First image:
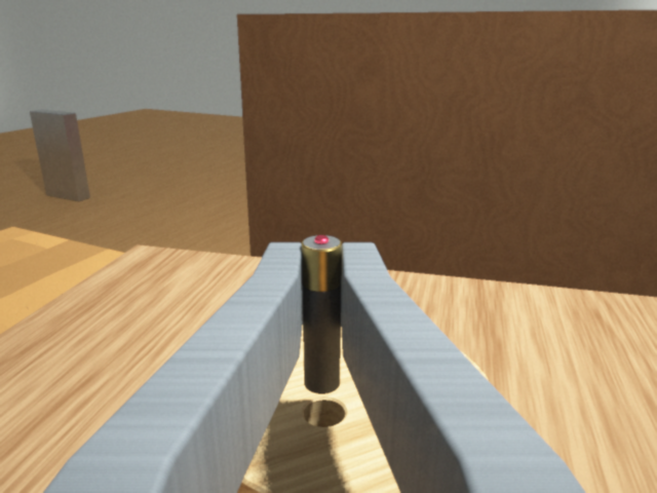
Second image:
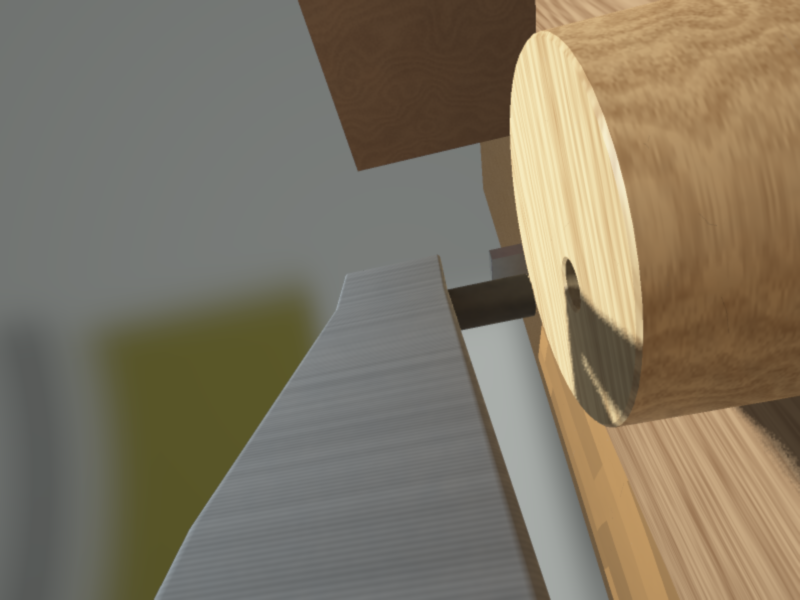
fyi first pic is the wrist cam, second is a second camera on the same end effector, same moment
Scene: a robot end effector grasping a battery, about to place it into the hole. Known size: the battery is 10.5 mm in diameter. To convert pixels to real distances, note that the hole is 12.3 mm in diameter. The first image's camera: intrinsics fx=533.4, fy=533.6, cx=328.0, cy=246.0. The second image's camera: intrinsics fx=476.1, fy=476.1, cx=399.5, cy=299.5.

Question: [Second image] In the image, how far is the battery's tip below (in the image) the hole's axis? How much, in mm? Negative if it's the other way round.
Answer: 0
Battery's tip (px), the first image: [322, 383]
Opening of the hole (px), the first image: [324, 411]
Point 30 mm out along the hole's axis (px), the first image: [324, 322]
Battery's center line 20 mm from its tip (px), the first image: [321, 323]
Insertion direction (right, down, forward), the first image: [0.00, 0.93, 0.38]
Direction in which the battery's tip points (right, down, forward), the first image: [0.00, 0.93, 0.38]
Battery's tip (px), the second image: [530, 294]
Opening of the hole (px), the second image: [570, 284]
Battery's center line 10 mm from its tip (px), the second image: [489, 302]
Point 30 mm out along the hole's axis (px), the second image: [445, 310]
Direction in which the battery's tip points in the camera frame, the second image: [0.97, -0.20, -0.10]
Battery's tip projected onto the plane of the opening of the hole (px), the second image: [570, 286]
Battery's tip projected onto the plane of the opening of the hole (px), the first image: [322, 410]
